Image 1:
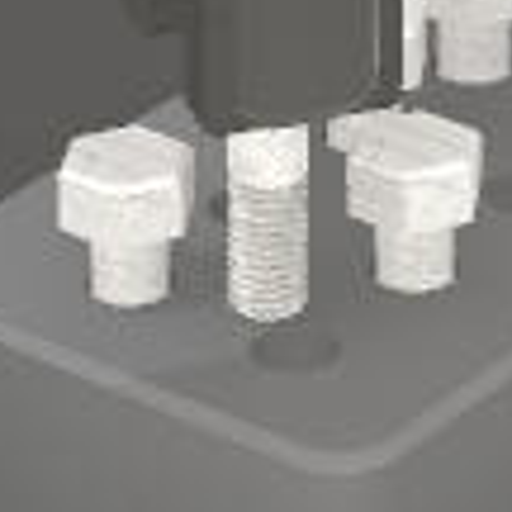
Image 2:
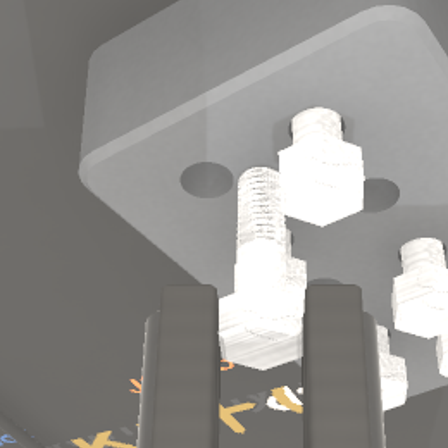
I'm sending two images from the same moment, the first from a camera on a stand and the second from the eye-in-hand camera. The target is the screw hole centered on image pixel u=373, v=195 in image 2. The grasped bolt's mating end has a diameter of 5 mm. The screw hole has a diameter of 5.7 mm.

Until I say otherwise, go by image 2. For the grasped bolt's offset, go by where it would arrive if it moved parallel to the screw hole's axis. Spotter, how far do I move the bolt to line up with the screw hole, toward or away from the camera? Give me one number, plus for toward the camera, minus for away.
-4.0 mm
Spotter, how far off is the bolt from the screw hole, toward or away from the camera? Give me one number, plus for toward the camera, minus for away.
+4.0 mm
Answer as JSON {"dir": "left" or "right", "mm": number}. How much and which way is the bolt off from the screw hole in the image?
{"dir": "left", "mm": 11.8}
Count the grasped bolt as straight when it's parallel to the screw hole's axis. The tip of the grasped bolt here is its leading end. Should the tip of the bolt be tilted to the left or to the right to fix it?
The tip should be tilted to the left.
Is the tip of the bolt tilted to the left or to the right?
The tip is tilted to the right.
